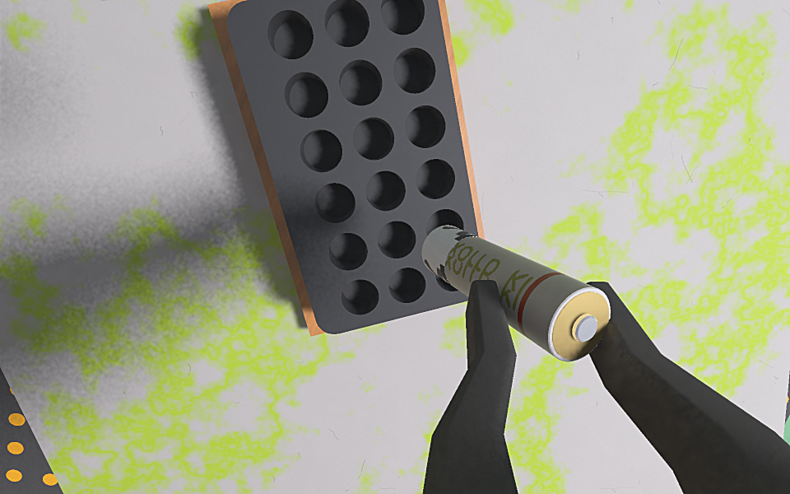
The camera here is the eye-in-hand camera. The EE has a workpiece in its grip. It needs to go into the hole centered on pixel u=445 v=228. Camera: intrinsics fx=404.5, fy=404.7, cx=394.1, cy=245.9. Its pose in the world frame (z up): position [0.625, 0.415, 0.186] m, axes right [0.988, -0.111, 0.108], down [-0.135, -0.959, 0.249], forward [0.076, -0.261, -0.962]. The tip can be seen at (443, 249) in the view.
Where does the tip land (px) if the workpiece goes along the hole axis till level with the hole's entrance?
(418, 220)

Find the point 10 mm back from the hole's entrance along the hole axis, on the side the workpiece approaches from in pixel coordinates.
(451, 233)

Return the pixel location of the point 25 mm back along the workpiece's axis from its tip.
(496, 278)

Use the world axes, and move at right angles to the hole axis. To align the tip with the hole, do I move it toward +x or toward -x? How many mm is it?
+x, 10.3 mm

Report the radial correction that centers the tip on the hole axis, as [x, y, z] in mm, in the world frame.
[10.3, -4.4, 0.0]

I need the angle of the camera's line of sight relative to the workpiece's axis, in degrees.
34 deg

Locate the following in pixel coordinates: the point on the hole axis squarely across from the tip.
(479, 259)

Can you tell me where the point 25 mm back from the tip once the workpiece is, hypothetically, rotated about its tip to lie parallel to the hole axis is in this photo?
(468, 277)

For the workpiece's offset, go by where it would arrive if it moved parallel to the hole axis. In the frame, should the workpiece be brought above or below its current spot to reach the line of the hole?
Below

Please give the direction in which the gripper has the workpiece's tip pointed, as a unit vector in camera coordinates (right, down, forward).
[-0.38, -0.26, 0.89]

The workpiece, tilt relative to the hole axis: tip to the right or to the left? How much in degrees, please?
left, 16 deg

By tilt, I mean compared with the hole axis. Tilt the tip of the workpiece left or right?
Right

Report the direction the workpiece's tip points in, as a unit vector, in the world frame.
[-0.27, 0.06, -0.96]

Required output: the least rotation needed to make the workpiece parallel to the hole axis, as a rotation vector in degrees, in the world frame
[-4, -16, 0]

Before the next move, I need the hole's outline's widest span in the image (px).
39 px

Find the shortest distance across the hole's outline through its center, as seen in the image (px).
37 px

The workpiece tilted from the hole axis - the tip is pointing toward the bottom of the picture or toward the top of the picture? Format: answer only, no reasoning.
up

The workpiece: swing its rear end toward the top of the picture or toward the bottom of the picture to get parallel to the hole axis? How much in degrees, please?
up, 2 deg
